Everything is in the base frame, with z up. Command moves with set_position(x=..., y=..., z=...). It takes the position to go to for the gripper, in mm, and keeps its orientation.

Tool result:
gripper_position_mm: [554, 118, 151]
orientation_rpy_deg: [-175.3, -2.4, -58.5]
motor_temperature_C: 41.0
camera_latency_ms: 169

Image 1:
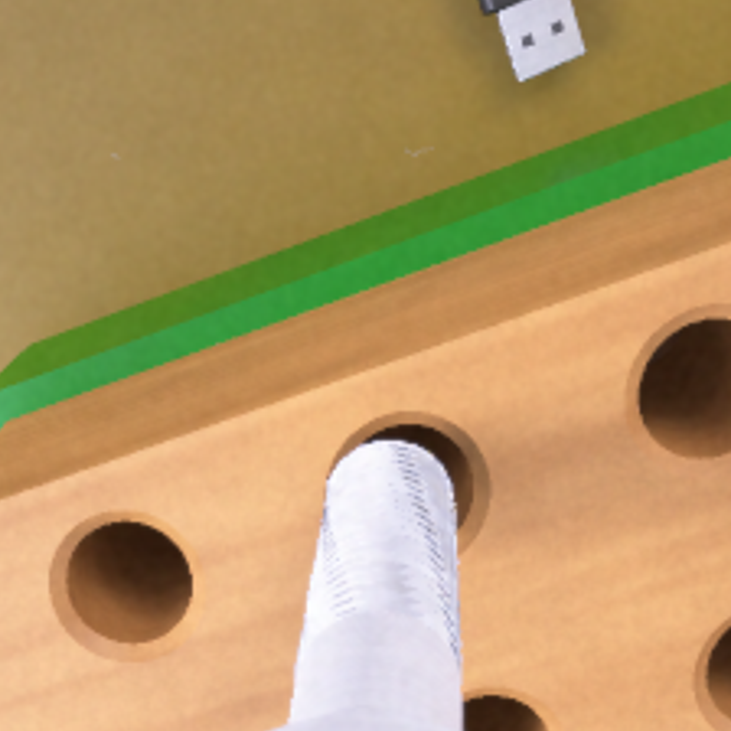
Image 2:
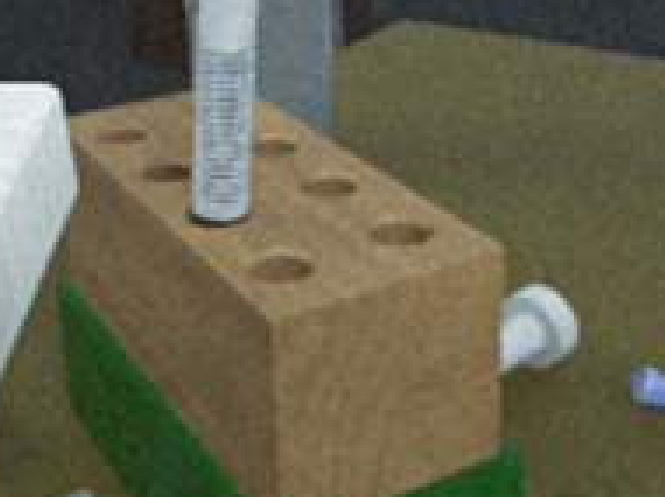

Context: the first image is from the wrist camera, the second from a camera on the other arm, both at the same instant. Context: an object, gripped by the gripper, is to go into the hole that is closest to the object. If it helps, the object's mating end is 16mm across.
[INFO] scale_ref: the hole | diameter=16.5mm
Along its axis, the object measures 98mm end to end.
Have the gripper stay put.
set_position(x=554, y=118, z=151)
